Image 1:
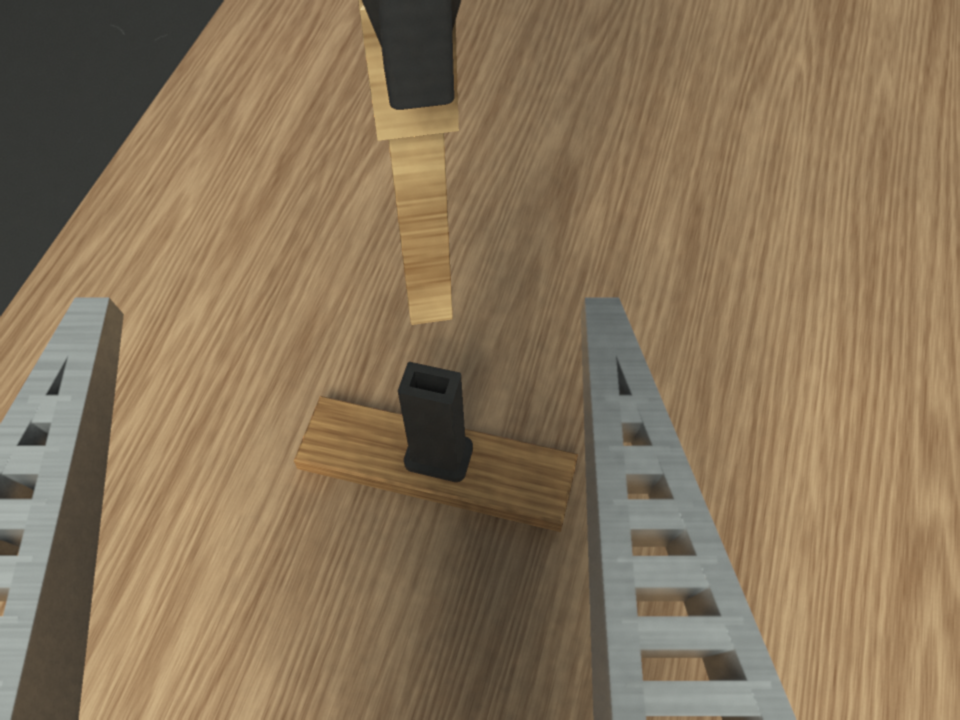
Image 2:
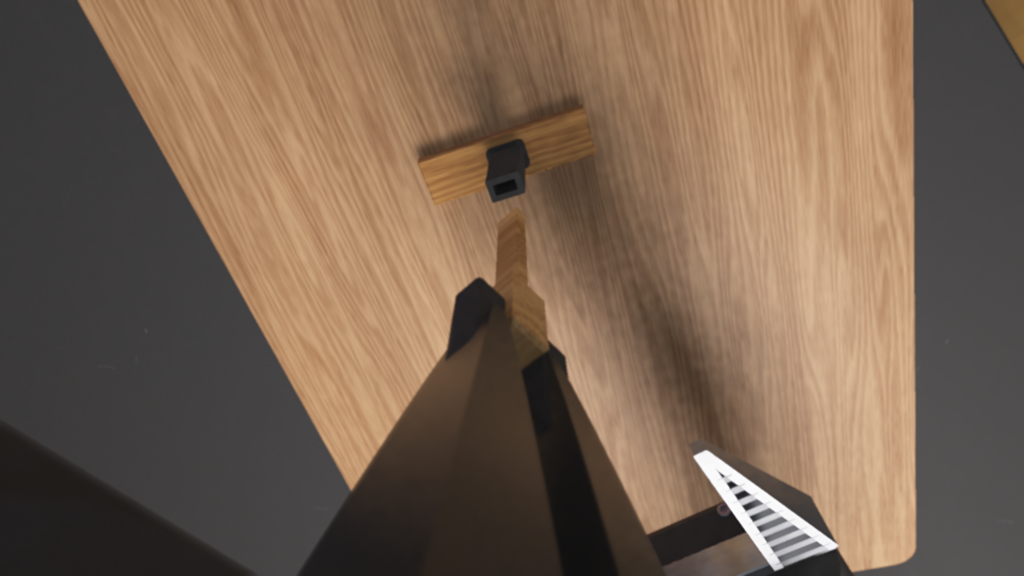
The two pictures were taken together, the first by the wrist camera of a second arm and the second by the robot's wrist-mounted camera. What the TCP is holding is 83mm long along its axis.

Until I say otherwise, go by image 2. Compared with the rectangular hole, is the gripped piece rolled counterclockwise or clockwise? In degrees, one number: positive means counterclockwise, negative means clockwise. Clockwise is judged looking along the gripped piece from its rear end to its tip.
24

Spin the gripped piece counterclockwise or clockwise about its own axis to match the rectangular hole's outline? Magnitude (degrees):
clockwise, 24°
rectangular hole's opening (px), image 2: x=505, y=187

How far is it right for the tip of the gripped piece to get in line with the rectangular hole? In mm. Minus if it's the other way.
-3.2

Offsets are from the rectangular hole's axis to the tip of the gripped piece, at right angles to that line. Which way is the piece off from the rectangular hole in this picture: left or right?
right
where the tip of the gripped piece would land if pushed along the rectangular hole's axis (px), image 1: x=439, y=389
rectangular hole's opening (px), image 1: x=429, y=382
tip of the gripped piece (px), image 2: x=511, y=219
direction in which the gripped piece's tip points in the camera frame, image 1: [0.00, 0.52, 0.86]
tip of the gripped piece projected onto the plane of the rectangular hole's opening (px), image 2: x=513, y=188
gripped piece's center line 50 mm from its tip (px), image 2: x=511, y=286
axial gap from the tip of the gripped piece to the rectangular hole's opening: 32.6 mm

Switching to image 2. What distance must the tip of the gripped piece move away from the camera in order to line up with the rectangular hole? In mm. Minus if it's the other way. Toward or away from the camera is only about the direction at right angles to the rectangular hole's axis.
-0.2

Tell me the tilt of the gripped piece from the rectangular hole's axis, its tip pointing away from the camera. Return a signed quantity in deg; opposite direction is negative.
0
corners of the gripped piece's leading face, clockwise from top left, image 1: x=408, y=308, x=450, y=302, x=453, y=319, x=411, y=325
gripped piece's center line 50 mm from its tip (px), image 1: x=416, y=144
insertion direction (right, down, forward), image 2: [0.02, -0.47, 0.88]
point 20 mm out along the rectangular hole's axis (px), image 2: x=503, y=205
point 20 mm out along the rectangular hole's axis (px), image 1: x=423, y=338
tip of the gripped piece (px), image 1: x=430, y=313
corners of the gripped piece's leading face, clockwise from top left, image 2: x=497, y=223, x=516, y=206, x=525, y=215, x=506, y=231
